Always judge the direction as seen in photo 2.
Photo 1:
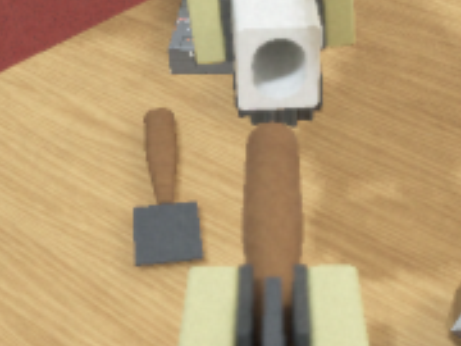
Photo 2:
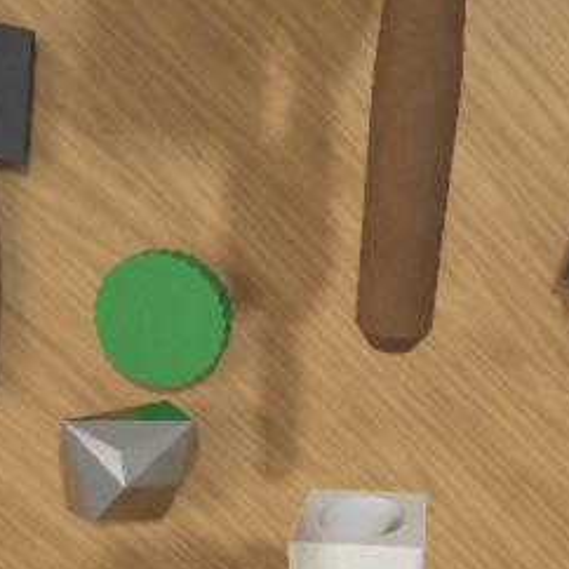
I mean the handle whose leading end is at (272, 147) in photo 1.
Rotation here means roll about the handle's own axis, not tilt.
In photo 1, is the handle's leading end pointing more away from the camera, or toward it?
away
